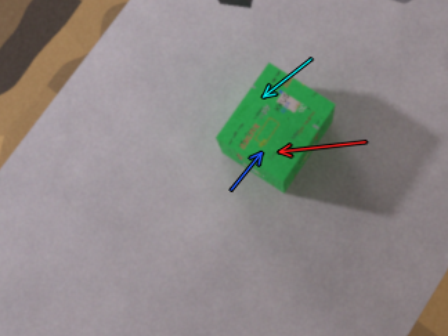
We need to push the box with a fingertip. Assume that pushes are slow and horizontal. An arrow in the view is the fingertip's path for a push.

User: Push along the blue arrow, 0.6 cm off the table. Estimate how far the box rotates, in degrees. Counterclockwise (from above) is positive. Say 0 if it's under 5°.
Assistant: 0
